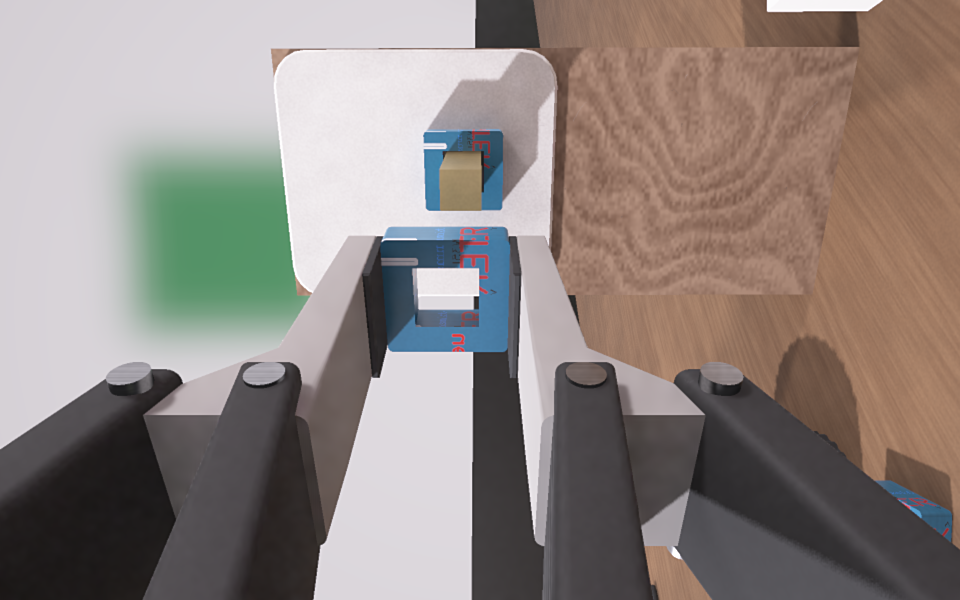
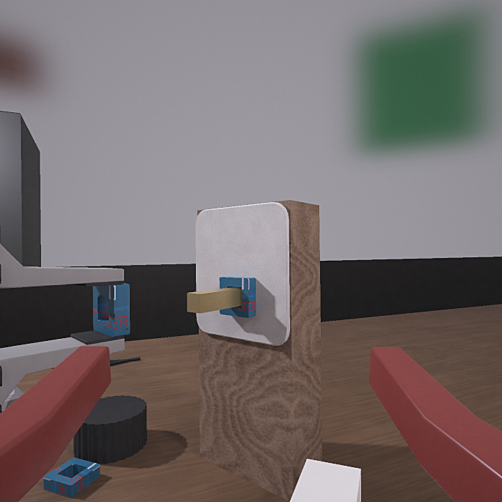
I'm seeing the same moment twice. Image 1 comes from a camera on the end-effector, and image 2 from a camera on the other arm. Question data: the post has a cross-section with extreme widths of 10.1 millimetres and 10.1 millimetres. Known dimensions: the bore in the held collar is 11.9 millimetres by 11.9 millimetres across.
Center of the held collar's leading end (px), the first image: (448, 282)
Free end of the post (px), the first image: (460, 190)
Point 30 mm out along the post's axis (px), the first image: (456, 216)
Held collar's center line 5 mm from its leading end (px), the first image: (447, 293)
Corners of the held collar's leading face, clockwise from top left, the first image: (385, 226), (508, 226), (505, 333), (392, 333)
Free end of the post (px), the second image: (193, 303)
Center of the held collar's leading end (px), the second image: (118, 306)
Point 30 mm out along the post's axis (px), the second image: (145, 310)
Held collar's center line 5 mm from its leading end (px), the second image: (108, 308)
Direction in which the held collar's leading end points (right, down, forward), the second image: [0.71, -0.01, 0.70]
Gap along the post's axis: 0.037 m
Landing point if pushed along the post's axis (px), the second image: (179, 298)
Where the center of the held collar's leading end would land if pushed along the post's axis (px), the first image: (455, 236)
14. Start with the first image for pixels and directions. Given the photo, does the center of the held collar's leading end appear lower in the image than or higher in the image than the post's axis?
Lower
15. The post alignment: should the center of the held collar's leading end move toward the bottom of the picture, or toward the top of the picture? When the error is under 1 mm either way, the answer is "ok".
Up
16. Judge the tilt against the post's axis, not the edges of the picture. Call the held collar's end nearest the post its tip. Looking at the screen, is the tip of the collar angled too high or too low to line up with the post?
Too high
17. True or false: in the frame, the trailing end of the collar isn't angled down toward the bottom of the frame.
False
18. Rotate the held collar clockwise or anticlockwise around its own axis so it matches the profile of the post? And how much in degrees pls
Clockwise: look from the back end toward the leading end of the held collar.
0.1° anticlockwise
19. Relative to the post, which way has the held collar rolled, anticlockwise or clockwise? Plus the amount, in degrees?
0.1° clockwise
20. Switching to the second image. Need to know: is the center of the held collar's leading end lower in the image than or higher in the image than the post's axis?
Higher
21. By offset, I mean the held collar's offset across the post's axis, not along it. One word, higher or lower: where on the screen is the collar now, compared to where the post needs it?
higher
